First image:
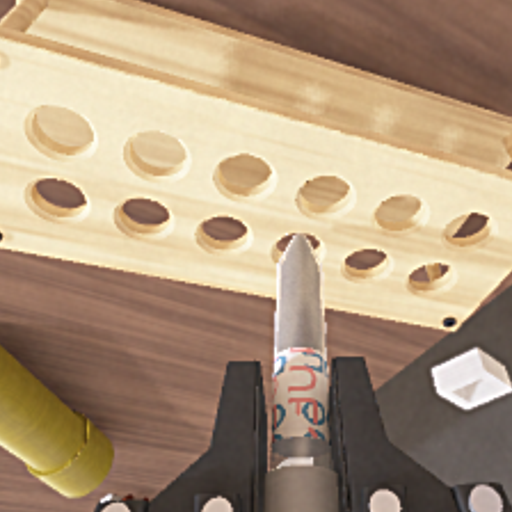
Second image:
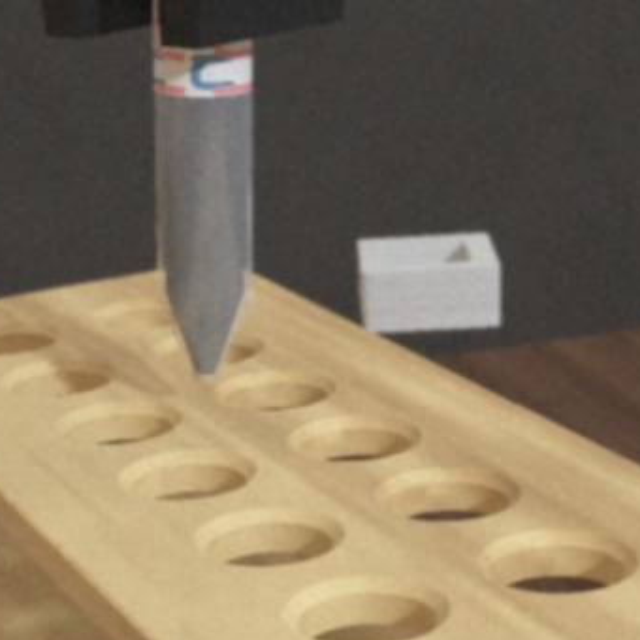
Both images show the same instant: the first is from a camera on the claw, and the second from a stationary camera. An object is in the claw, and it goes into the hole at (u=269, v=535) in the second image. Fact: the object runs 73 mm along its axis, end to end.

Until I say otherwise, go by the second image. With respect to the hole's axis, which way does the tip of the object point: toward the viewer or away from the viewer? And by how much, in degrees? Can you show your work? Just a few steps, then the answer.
Tip at [205, 378]
30 mm back along its center line: [203, 140]
If it were straight, that would be at [188, 141]
The difference has a component of 0.4 px away from the viewer
At about 1.62 px/mm, that's 0.4 / 1.62 = 0.2 mm
Its back end leans asin(0.2 / 30) = 0° that way
So: 0 degrees

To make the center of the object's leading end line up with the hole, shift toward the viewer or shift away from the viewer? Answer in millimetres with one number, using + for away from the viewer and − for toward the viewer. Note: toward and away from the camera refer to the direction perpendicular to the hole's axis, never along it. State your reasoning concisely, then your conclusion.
The second image: tip at [205, 378], hole at [269, 535]
The first image: tip at [299, 235], hole at [157, 157]
Let g be the gap along the axis, d the offset away from the second image's camera, and s the offset to the right in the second image
s ≈ -6.1 mm
In the second image it looks 20.4 mm out along the axis: 0.92 g + 0.39 d + 0.01 s = 20.4
In the first image it looks 40.8 mm across the axis (right is positive): 0.93 d - 0.36 s = 40.8
Solving: g = 4.6 mm, d = 41.5 mm
So: -41.5

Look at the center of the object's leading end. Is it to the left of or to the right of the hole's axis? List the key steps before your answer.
Tip at [205, 378], hole at [269, 535]
Gap along the axis ≈ 4.8 mm
Pushed straight in, it lands at [208, 414]
Its miss has a component of 52.4 px to the left
Scale that way ≈ 8.53 px/mm
Offset = 52.4 / 8.53 = 6.1 mm
So: left

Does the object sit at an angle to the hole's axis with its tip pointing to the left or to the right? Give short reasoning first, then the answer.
Tip at [205, 378]
30 mm back along its center line: [203, 140]
If it were straight, that would be at [188, 141]
The difference has a component of 14.7 px to the right
At about 8.3 px/mm, that's 14.7 / 8.3 = 1.8 mm
Its back end leans asin(1.8 / 30) = 3° that way, so its tip points to the left
So: left
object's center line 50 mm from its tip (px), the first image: [301, 425]
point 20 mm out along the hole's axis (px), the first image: [141, 214]
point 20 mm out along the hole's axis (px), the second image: [258, 357]
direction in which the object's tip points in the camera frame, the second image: [0.00, 0.93, 0.36]
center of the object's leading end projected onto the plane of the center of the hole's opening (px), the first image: [299, 223]
